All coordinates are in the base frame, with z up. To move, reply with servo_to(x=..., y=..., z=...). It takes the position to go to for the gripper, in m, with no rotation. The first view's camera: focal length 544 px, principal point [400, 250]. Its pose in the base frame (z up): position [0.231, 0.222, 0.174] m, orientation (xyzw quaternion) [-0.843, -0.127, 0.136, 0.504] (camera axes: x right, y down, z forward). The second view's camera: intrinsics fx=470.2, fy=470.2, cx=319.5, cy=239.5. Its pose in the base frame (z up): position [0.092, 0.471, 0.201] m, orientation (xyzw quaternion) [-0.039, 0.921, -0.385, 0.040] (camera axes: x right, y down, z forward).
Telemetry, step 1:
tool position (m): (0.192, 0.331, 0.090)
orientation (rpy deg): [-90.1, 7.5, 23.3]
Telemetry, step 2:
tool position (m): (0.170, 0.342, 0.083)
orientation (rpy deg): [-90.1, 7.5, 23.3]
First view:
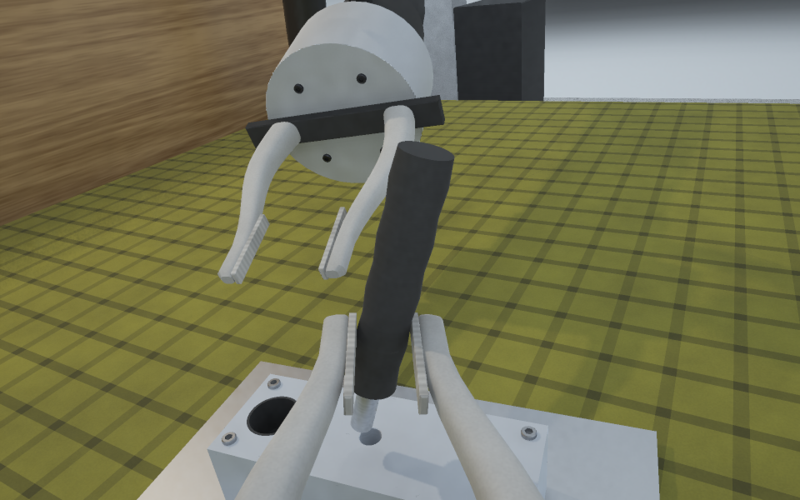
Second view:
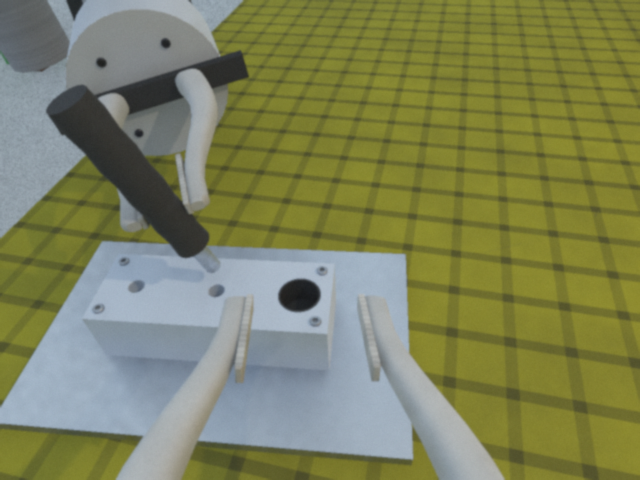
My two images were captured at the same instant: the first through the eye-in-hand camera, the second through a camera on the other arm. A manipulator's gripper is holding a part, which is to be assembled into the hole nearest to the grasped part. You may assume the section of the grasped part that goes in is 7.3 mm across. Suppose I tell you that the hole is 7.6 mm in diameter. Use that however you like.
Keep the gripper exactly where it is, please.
servo_to(x=0.170, y=0.342, z=0.083)

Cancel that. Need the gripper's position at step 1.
(0.192, 0.331, 0.090)

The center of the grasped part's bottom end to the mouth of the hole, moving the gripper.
servo_to(x=0.170, y=0.347, z=0.072)
